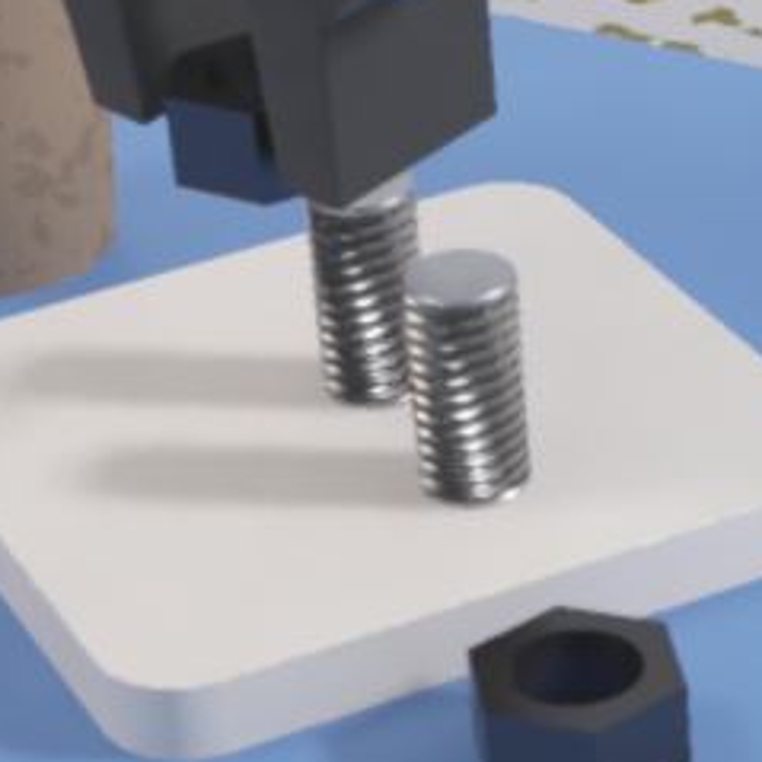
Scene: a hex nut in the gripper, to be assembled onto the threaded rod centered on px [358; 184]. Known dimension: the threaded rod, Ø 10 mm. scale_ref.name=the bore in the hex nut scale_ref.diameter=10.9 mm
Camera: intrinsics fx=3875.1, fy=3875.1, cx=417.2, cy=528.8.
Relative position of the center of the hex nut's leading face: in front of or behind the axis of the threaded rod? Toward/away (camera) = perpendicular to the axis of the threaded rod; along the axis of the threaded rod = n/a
in front
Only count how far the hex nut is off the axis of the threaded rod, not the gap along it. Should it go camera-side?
No.
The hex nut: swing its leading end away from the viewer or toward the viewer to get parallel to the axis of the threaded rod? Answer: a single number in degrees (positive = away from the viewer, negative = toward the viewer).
1
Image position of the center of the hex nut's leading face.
[276, 160]
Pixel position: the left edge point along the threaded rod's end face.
[303, 189]
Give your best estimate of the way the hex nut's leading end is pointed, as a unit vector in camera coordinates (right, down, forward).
[0.09, 0.86, 0.51]
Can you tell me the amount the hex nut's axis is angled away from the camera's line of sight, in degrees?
65
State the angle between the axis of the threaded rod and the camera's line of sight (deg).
64
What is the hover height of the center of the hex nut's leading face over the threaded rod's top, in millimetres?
5.3
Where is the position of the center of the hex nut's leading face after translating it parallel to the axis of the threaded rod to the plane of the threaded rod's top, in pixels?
[282, 216]
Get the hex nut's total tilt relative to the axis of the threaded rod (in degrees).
1
